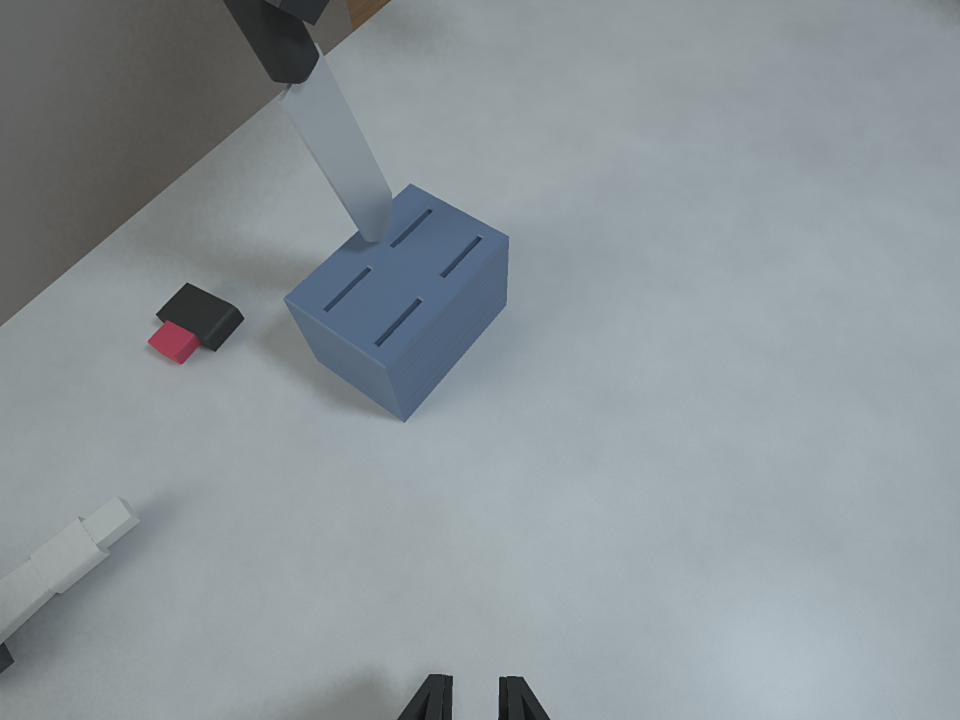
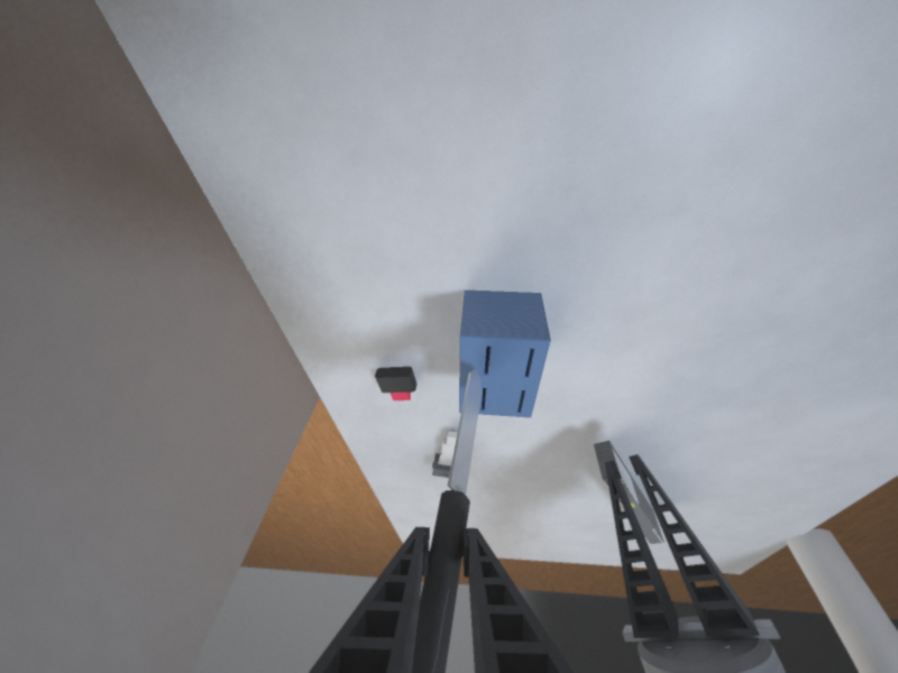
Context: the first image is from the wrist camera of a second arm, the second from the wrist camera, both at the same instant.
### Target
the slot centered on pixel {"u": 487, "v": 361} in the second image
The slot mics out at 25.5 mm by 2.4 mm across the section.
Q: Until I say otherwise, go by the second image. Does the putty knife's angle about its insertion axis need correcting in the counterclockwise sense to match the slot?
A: No.

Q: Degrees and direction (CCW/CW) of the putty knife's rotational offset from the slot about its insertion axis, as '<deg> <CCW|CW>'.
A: 17 CCW

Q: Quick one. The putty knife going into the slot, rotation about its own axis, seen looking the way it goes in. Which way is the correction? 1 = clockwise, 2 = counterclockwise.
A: 1

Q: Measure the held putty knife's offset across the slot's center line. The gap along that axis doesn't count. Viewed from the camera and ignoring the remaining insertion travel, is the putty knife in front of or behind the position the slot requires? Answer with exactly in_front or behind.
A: behind

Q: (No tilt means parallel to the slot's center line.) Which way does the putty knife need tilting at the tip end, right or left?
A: Left

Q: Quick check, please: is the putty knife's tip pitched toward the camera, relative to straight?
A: Yes

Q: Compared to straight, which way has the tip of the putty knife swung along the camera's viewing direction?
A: Toward the camera

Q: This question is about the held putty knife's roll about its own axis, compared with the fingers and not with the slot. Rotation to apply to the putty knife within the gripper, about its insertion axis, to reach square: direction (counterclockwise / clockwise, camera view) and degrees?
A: clockwise, 20°

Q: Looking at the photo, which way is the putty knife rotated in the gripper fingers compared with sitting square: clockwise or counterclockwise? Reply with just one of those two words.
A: counterclockwise

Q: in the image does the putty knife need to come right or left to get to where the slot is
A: right
